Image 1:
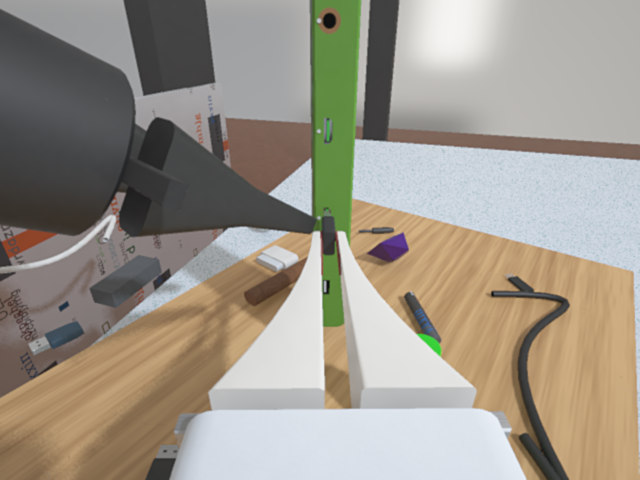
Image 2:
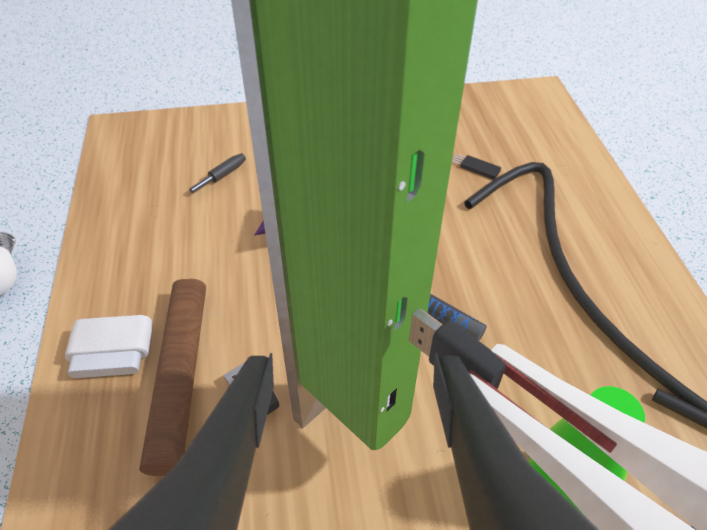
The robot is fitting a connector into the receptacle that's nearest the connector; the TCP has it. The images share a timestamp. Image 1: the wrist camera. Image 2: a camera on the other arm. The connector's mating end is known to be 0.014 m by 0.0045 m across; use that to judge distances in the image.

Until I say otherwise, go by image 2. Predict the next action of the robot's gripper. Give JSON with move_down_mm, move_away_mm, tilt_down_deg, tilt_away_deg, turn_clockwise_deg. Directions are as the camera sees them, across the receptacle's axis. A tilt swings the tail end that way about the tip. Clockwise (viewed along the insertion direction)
{"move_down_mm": 0.0, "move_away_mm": 0.0, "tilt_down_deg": 0, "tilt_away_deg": 0, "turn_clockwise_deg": 0}
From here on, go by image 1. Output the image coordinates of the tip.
(327, 221)
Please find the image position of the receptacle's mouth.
(327, 217)
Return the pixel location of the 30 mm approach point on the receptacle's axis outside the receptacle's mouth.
(328, 240)
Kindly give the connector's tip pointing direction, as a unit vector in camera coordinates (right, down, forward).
[-0.01, -0.48, 0.88]
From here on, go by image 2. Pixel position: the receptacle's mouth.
(401, 312)
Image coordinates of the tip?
(414, 322)
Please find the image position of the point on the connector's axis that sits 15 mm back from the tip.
(454, 353)
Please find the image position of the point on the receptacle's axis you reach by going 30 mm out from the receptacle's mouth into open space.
(481, 374)
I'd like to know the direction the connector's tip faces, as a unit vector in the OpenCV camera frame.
[-0.71, -0.53, 0.46]
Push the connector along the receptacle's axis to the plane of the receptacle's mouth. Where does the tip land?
(401, 312)
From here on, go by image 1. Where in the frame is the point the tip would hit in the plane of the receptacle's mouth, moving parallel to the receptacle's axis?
(327, 217)
